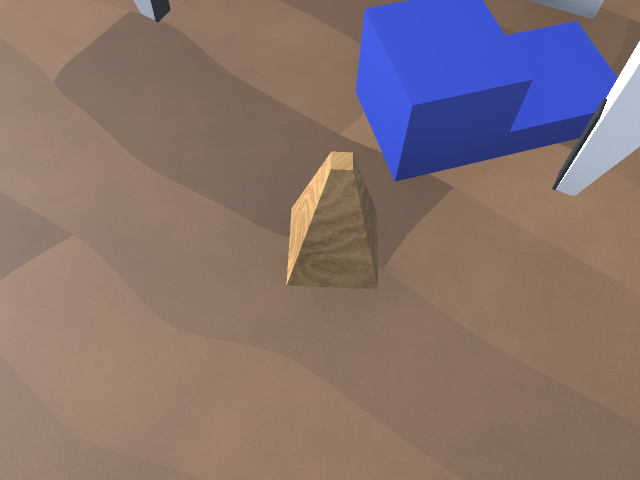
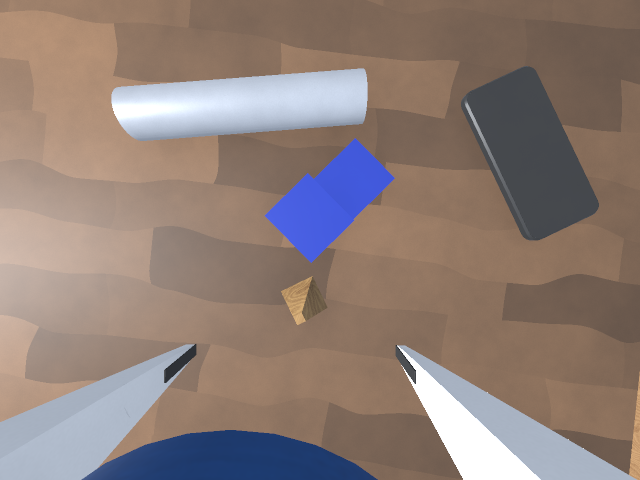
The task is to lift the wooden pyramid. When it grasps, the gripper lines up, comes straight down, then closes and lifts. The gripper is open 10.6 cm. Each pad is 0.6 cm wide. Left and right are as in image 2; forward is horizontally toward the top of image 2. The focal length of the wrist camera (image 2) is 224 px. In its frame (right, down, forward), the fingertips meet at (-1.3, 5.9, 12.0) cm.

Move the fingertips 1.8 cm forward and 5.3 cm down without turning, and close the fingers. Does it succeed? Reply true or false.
false

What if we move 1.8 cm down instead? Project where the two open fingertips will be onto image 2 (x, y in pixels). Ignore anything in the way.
(212, 335) and (385, 336)

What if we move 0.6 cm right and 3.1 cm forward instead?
(207, 291) and (405, 292)

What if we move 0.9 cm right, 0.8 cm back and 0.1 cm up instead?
(212, 365) and (412, 366)

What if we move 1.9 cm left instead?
(160, 349) and (359, 350)
